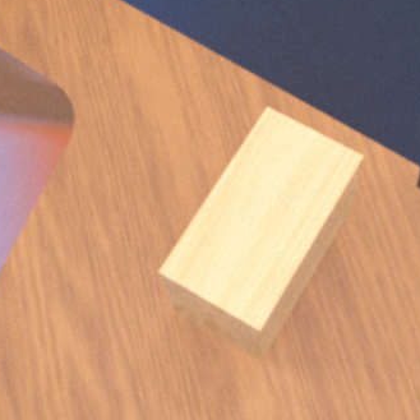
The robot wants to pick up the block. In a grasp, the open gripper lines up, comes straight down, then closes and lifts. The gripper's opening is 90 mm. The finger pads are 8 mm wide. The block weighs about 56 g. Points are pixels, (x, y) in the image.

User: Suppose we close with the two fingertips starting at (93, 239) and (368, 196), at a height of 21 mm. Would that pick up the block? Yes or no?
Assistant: Yes
